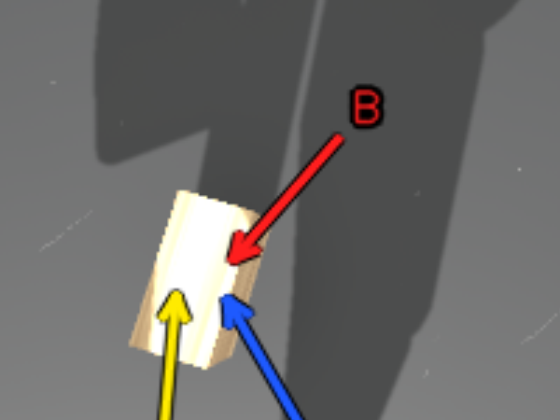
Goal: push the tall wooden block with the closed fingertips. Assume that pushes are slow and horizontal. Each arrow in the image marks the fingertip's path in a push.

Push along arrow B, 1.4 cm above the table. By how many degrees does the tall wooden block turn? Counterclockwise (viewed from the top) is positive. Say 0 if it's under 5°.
0
